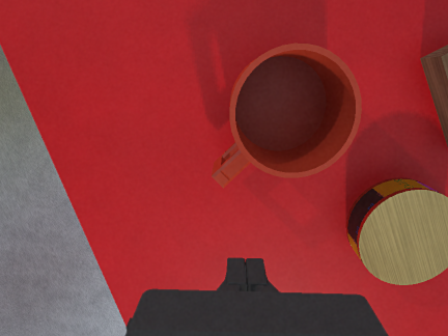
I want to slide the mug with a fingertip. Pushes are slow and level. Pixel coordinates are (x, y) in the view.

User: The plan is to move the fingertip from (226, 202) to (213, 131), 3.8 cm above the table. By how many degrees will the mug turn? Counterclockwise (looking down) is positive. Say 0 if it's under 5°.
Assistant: -31

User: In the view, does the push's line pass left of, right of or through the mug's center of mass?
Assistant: Left of it

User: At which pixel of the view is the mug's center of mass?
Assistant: (278, 114)
